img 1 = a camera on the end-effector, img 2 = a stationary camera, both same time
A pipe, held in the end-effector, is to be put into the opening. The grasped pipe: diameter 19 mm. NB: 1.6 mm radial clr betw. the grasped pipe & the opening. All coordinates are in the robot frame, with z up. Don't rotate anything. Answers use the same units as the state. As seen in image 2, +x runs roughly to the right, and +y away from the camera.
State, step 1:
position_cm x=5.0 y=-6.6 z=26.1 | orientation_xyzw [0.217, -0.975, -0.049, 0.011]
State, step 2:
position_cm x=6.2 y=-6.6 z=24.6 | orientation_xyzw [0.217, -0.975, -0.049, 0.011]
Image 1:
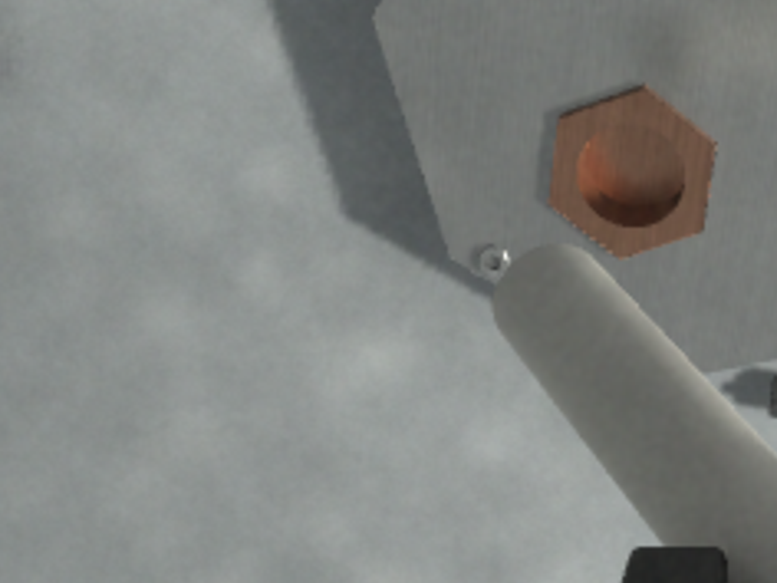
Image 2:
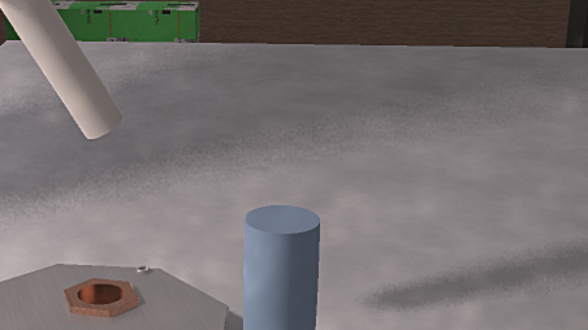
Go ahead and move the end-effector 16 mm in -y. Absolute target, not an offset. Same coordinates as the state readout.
x=6.2 y=-8.2 z=24.6

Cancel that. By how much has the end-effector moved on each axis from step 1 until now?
x=1.2 y=0.0 z=-1.5

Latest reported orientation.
[0.217, -0.975, -0.049, 0.011]
